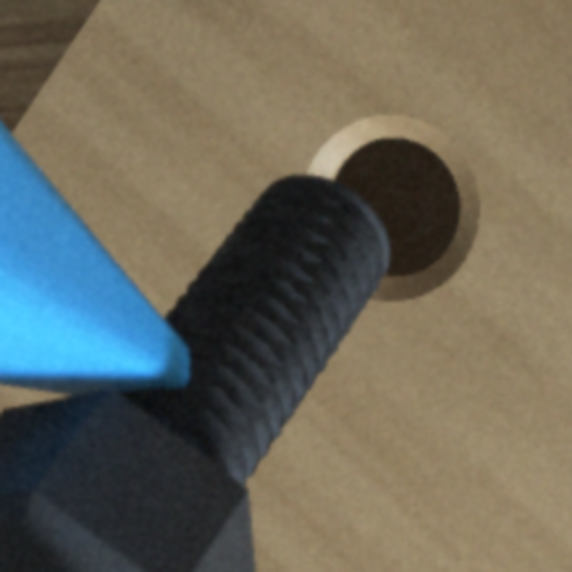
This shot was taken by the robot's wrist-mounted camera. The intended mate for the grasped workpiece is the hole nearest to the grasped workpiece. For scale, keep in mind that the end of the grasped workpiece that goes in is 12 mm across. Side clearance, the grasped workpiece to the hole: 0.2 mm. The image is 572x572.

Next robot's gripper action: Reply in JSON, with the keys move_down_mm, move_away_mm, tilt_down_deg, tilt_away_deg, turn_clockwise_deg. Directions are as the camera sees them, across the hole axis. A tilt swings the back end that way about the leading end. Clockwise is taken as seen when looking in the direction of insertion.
{"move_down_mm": 0.3, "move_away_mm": 0.9, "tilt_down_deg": -22, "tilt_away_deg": -19, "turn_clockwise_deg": 0}
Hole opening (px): (388, 209)
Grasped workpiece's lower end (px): (323, 233)
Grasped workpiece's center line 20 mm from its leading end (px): (206, 397)
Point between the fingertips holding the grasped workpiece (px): (145, 544)
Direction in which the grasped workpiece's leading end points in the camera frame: [0.49, -0.68, 0.54]
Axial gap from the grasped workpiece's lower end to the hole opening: 19.0 mm
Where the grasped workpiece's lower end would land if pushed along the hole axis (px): (396, 202)
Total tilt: 29 degrees
